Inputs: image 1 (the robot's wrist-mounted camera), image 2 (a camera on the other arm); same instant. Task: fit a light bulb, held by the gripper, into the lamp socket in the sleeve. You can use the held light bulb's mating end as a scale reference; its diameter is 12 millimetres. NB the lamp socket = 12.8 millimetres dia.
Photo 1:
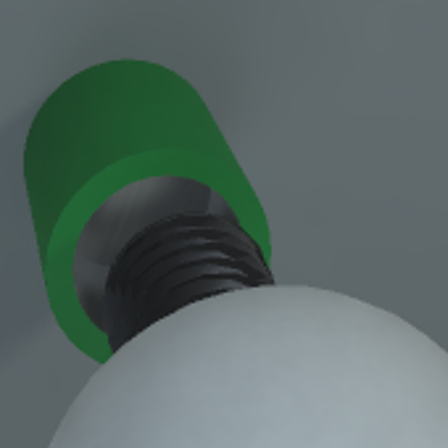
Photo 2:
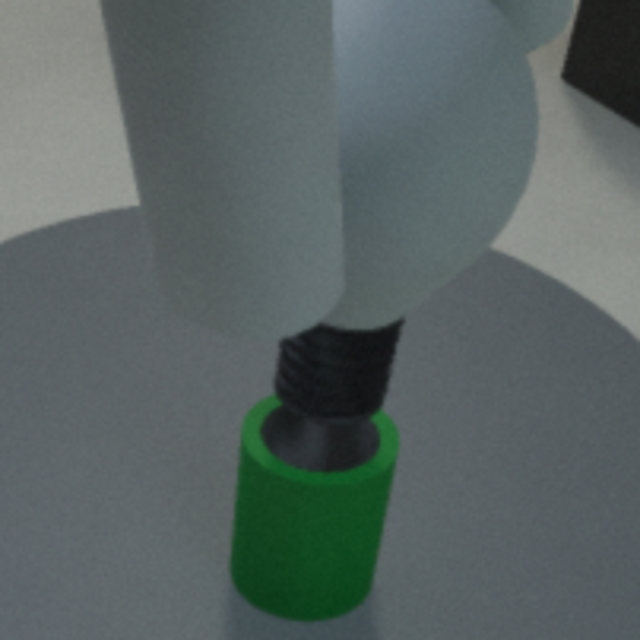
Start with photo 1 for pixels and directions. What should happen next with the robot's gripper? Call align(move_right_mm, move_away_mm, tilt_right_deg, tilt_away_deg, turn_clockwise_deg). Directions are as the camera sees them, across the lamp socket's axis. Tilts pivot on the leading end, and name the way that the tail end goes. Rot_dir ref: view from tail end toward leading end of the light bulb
align(-0.9, -0.1, 1, -2, 0)
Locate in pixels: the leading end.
(184, 288)
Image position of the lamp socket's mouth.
(160, 261)
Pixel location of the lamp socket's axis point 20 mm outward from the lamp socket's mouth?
(217, 418)
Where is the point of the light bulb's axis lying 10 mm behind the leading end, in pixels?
(213, 373)
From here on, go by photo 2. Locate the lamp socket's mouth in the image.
(320, 434)
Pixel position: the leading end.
(328, 392)
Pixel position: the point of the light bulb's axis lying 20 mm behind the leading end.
(362, 218)
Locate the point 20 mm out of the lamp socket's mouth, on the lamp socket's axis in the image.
(344, 264)
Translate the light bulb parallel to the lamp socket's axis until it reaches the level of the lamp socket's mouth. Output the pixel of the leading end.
(323, 429)
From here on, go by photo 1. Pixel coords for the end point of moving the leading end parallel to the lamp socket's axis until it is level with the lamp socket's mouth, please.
(172, 257)
